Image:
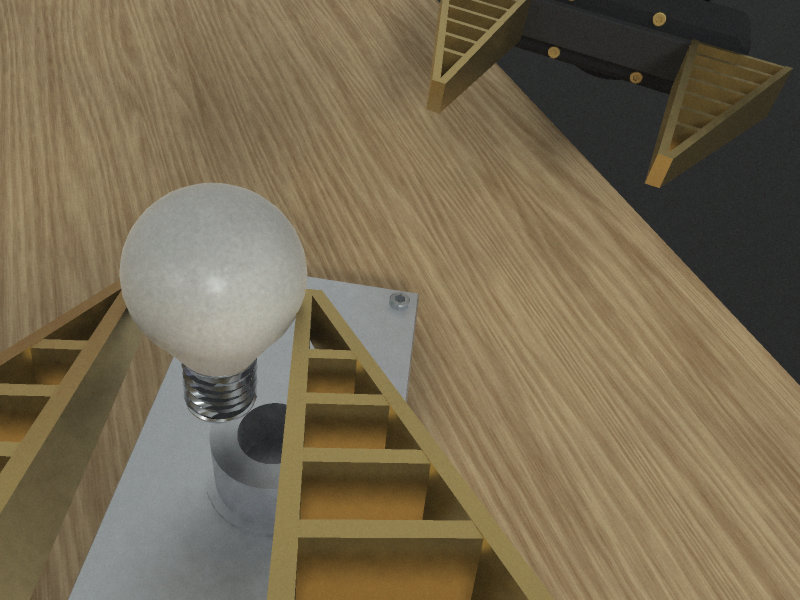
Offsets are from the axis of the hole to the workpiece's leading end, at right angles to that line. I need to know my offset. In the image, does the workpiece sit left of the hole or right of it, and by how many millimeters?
Left of it, 10.0 mm
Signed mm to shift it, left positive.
-10.0 mm
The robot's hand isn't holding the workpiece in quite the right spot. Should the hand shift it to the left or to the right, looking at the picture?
It should shift it to the right.
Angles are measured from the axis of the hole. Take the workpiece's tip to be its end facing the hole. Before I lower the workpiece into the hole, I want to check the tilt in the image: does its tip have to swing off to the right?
Yes
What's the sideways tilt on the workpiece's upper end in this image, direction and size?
Right, 2°
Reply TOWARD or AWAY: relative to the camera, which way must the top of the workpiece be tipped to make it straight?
TOWARD
